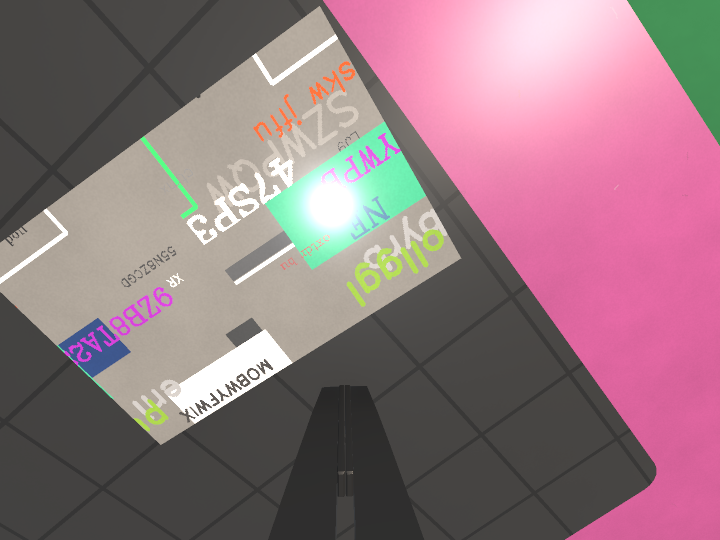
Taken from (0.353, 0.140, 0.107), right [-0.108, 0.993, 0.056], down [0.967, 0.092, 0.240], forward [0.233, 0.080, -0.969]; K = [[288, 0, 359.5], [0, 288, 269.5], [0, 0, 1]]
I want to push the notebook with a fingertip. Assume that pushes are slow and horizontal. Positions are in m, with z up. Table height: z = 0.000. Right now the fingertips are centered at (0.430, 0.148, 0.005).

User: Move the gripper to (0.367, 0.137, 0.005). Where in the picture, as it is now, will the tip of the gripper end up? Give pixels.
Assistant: (330, 238)

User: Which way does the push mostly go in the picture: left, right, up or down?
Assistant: up

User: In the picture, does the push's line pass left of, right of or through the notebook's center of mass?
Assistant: Right of it

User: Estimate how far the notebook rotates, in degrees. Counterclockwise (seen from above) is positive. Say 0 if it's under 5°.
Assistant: 26
